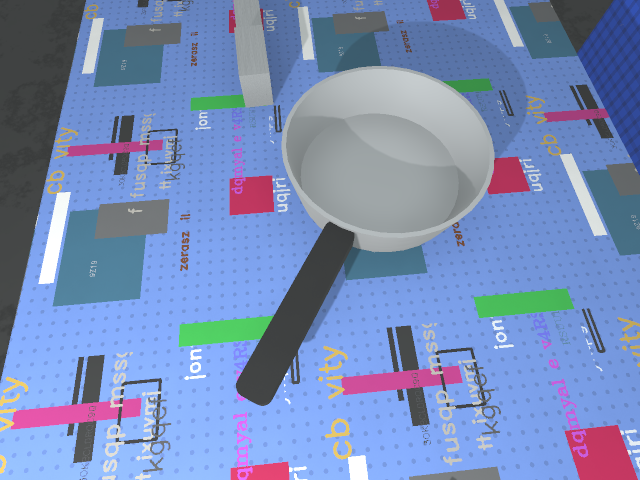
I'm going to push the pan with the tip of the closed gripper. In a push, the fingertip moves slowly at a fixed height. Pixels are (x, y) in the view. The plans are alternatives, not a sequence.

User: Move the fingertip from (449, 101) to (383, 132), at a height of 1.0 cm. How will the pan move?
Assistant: It slides, and turns counterclockwise by about 10° (seen from above).

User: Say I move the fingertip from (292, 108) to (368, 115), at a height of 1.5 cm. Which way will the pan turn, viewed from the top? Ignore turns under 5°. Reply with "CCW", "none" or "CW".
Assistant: CW

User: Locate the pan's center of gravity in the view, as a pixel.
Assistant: (377, 173)

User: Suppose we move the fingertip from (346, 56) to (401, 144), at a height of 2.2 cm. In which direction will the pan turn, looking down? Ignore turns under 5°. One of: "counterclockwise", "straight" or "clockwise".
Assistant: clockwise

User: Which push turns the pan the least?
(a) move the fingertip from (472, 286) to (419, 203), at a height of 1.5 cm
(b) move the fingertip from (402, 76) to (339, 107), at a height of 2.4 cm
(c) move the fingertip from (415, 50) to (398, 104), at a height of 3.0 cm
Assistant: (c)
